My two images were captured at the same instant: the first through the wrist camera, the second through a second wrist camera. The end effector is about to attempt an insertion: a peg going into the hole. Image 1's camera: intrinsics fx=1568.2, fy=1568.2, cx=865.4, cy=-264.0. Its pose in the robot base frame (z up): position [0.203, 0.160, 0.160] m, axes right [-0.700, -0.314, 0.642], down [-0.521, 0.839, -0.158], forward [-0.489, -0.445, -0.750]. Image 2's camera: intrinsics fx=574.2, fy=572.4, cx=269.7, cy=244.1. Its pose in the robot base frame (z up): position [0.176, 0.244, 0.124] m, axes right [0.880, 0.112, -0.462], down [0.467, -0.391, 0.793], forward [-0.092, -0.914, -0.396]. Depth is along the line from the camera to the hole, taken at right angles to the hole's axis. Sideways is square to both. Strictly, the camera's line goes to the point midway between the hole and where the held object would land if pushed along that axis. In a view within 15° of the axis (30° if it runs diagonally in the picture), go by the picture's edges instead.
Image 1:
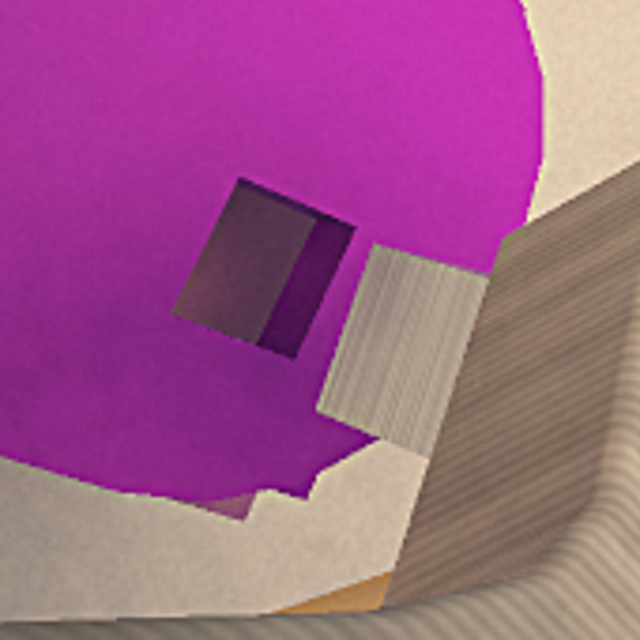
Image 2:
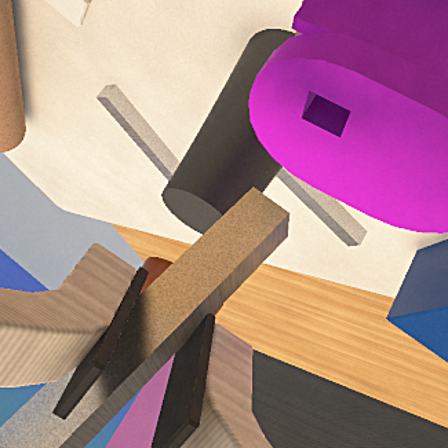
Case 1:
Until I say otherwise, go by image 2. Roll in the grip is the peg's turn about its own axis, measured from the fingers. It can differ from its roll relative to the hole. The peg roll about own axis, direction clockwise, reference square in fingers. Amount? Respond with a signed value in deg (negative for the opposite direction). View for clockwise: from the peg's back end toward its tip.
-28
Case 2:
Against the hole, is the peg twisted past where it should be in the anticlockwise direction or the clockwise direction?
anticlockwise
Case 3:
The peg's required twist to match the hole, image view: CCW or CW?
CW
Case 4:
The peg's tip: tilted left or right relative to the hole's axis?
right
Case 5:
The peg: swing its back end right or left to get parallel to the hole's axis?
right
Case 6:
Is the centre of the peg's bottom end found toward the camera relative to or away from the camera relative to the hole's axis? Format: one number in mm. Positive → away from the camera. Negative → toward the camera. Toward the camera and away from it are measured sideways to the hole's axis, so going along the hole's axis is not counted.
-1.6
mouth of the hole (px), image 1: [267, 268]
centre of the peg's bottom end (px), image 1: [407, 338]
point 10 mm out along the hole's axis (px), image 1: [329, 285]
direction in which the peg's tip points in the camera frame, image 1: [-0.78, 0.03, 0.63]
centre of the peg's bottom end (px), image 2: [270, 212]
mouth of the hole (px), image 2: [325, 114]
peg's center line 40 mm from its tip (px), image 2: [88, 393]
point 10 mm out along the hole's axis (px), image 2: [301, 153]
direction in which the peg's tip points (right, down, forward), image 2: [0.65, -0.66, 0.38]
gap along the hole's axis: 24.0 mm
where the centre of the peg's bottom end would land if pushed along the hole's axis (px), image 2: [331, 112]
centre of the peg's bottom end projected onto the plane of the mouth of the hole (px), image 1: [242, 287]
